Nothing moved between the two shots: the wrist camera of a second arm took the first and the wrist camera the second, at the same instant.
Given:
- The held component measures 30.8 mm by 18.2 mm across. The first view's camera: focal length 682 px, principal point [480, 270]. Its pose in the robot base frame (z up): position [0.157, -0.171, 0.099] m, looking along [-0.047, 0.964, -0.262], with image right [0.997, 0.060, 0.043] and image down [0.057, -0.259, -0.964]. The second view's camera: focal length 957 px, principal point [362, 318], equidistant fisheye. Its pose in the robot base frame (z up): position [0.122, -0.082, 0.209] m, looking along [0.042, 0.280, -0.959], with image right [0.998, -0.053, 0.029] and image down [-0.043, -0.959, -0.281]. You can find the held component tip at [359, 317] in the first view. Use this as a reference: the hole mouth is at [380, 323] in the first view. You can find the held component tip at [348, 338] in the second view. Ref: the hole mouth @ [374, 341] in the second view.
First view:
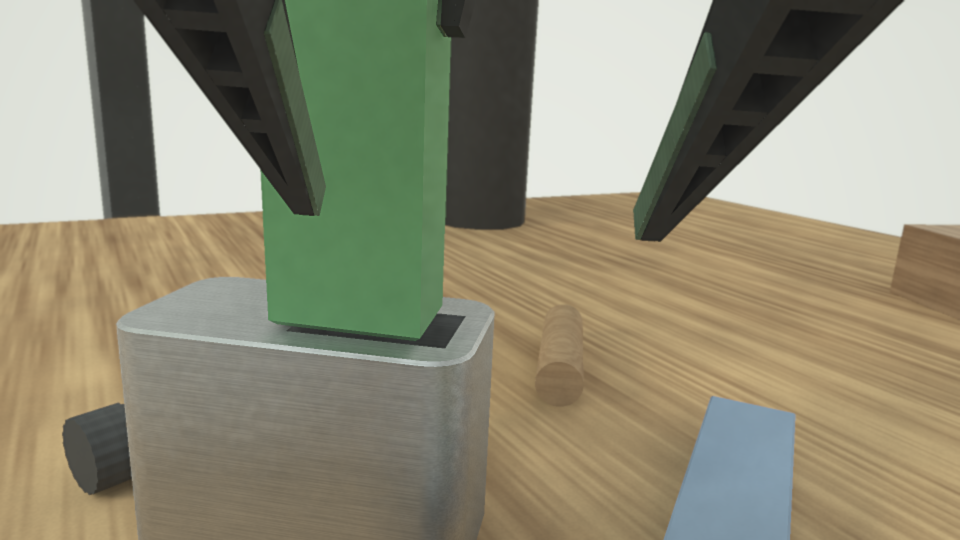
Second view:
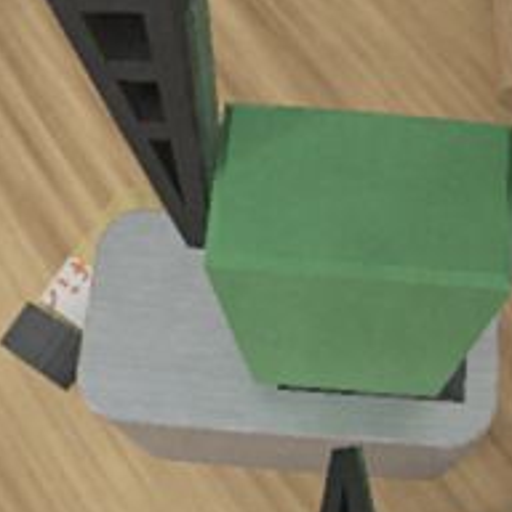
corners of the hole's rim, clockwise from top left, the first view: [285, 331], [325, 301], [465, 316], [445, 348]
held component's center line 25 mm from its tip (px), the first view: [358, 198]
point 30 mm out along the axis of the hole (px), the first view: [380, 177]
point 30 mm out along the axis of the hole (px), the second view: [383, 287]
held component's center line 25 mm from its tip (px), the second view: [352, 302]
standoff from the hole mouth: 0.1 cm
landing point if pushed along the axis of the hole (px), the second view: [348, 339]
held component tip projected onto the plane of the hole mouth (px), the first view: [359, 321]
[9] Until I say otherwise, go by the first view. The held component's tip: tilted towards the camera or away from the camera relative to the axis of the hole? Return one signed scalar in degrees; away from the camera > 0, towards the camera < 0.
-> 3
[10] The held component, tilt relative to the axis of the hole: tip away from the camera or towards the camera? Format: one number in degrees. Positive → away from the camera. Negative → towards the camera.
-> 3
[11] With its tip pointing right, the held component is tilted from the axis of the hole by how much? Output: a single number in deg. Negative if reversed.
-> 0
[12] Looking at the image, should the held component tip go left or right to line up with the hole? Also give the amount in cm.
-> 0.4 cm right
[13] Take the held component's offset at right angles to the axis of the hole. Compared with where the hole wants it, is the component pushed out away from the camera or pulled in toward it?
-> Pushed out
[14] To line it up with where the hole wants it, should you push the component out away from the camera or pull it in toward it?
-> Pull in
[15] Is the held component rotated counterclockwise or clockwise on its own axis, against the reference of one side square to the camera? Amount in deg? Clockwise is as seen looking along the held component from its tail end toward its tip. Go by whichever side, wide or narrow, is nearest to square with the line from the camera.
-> 20 deg clockwise
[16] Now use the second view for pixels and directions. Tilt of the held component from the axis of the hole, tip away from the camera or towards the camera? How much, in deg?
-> 3 deg away
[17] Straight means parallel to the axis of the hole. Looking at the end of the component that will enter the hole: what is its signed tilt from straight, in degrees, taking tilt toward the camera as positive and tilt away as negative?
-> -3°
